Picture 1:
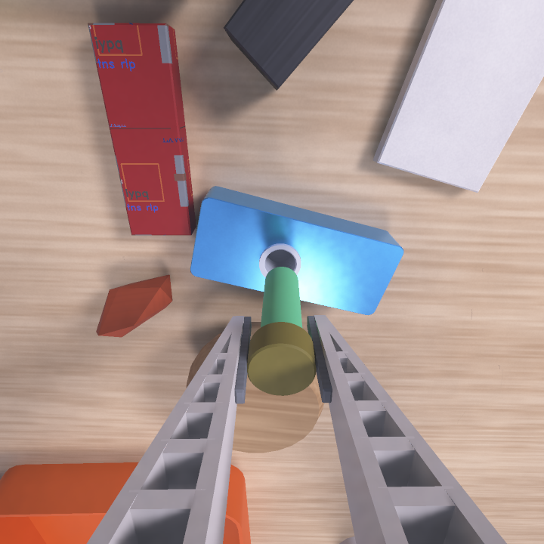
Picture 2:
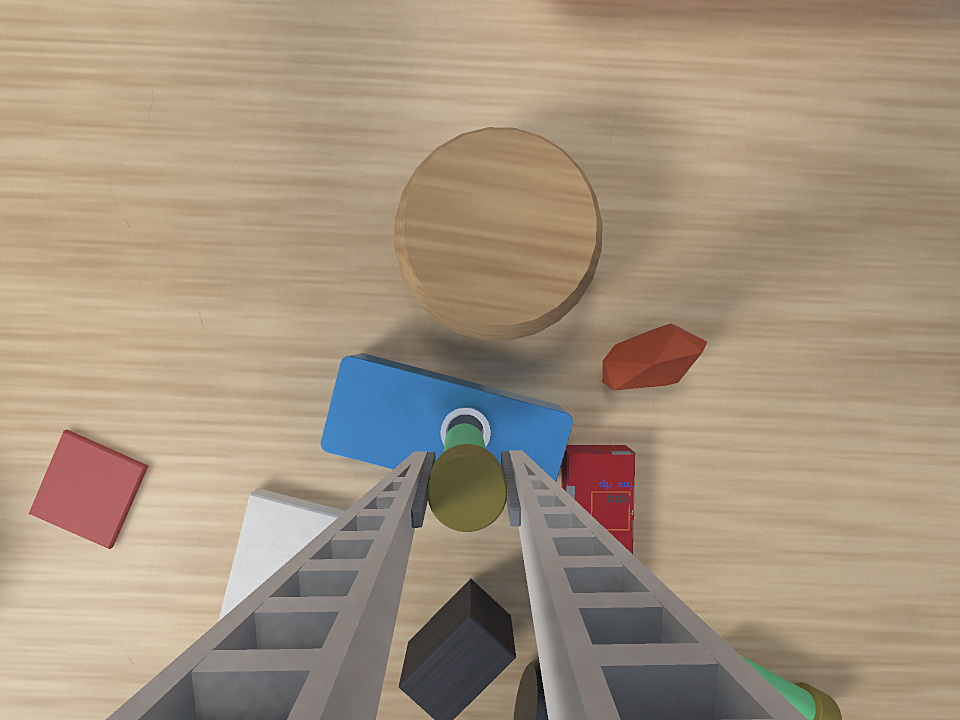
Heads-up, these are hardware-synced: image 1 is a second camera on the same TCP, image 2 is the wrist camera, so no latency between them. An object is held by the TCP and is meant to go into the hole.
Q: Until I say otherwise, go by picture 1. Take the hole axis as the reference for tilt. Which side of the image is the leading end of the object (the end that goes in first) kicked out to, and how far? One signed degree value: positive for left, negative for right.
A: -2°
